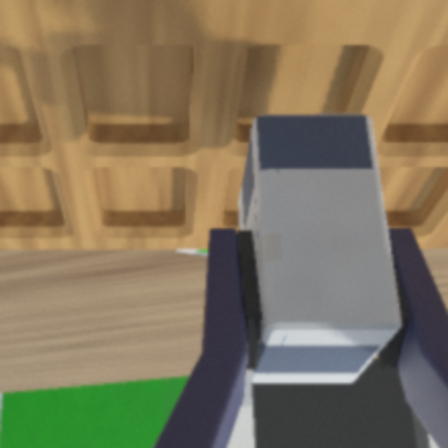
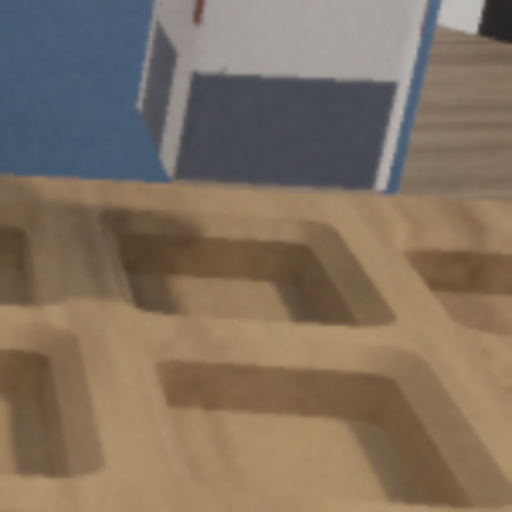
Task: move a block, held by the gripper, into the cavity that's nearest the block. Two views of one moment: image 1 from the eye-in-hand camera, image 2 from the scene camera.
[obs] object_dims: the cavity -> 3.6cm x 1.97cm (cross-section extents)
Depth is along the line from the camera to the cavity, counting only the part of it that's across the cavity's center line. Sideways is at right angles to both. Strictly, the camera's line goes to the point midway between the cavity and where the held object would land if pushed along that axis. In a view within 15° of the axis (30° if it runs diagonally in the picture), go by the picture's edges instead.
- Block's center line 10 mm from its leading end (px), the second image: (272, 40)
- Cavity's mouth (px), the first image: (296, 107)
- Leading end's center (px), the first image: (298, 160)
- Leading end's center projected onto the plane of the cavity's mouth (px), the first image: (293, 107)
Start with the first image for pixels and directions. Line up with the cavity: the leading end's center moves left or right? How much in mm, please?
1 mm right
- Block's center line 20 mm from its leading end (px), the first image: (309, 274)
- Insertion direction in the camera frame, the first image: [0.00, -0.86, 0.52]
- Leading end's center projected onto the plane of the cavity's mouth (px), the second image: (229, 262)
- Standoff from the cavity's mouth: 10 mm
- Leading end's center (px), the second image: (250, 151)
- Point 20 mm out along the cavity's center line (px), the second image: (277, 45)
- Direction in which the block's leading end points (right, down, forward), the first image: [0.00, -0.85, 0.52]
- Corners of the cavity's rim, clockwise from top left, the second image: (115, 212), (312, 223), (377, 322), (147, 307)
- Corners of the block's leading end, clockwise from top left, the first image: (258, 113), (367, 113), (331, 199), (241, 199)
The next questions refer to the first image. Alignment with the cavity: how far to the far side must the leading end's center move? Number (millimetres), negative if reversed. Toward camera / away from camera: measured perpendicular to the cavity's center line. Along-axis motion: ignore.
0
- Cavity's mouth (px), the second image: (235, 262)
